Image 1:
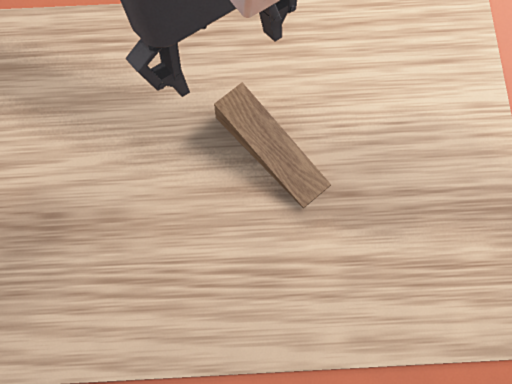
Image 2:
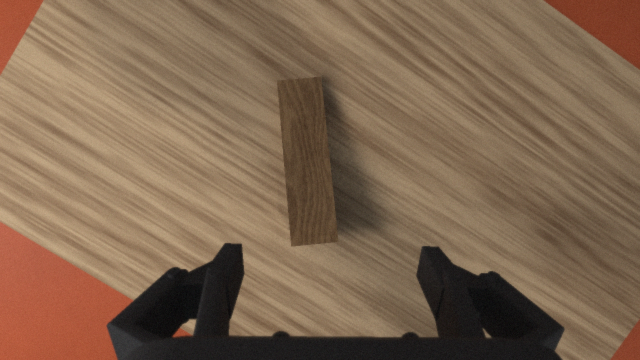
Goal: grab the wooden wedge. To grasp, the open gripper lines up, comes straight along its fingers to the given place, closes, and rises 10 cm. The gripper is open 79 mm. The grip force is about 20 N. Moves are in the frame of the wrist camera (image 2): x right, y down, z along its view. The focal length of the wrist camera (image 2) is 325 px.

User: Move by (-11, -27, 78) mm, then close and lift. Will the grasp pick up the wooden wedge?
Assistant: No

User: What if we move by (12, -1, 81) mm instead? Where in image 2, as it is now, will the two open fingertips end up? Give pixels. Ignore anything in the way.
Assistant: (287, 230) and (400, 231)

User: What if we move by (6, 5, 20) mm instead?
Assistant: (263, 259) and (418, 262)

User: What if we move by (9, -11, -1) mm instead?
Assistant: (262, 234) and (438, 237)

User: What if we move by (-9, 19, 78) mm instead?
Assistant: (256, 259) and (371, 261)
